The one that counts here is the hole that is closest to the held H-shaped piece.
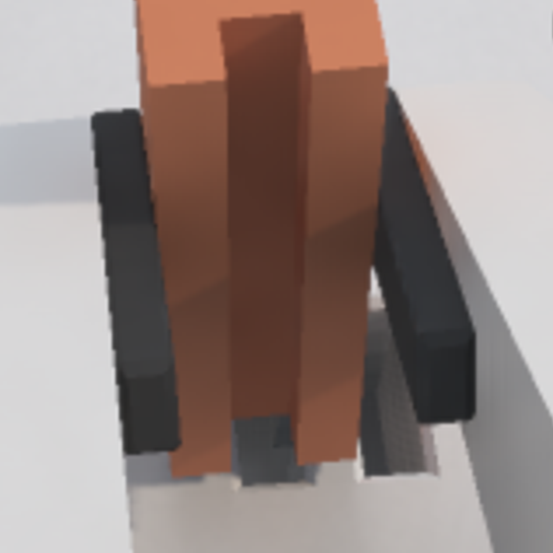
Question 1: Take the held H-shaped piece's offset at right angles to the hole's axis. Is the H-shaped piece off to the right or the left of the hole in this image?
The left

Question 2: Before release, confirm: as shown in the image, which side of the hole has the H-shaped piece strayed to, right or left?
Left

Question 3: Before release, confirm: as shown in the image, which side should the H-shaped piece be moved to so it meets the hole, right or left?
Right

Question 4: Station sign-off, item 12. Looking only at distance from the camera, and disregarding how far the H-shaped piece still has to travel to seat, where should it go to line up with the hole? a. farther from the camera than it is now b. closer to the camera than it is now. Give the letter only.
a

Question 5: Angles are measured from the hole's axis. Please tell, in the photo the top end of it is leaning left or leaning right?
left

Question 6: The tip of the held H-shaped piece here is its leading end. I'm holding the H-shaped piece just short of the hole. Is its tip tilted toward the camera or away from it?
Toward the camera.

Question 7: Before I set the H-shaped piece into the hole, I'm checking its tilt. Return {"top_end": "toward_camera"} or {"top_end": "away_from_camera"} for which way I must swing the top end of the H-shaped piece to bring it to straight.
{"top_end": "toward_camera"}
